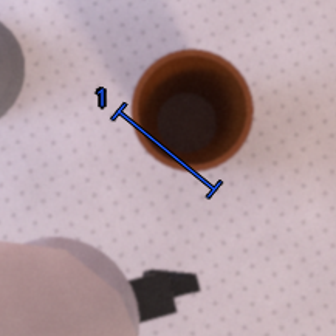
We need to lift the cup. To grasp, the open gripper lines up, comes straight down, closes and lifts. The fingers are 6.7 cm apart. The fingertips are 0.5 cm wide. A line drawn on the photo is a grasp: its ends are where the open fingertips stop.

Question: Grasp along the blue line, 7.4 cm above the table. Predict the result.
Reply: It slips out as the fingers close.
